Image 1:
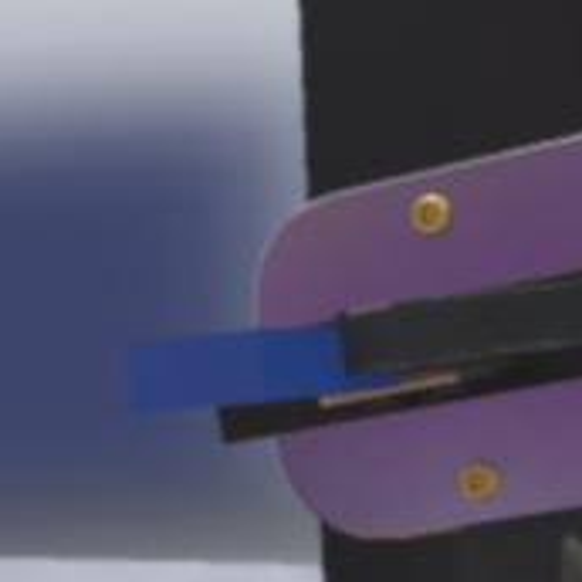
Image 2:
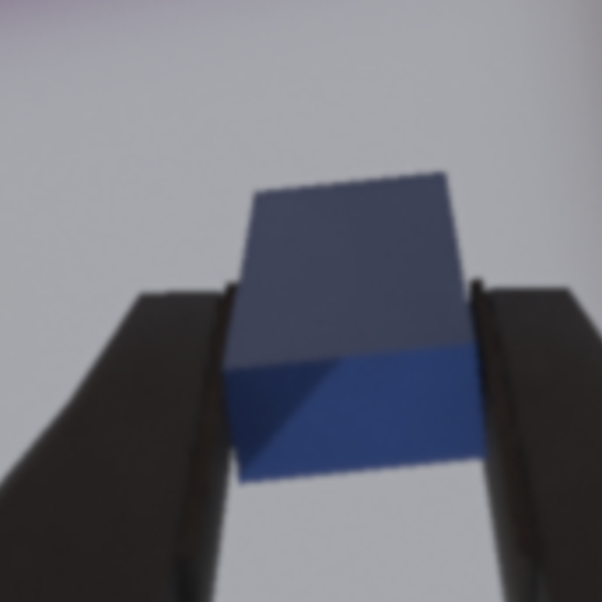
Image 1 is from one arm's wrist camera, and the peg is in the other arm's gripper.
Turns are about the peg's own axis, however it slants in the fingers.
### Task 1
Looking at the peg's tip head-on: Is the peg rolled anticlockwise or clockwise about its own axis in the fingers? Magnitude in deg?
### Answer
6° clockwise
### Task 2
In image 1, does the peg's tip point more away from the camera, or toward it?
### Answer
Toward
